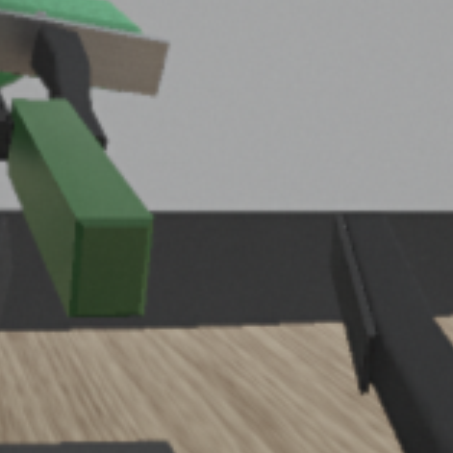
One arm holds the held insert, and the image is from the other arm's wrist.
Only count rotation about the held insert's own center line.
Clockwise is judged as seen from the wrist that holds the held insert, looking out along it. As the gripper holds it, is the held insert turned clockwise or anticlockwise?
clockwise

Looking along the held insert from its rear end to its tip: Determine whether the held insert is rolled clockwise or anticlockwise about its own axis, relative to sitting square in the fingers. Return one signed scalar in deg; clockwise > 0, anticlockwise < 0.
7

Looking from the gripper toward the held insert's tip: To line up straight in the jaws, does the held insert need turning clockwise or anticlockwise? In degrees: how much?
anticlockwise, 7°

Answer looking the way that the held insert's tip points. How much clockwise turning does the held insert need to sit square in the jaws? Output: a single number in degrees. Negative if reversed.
-7
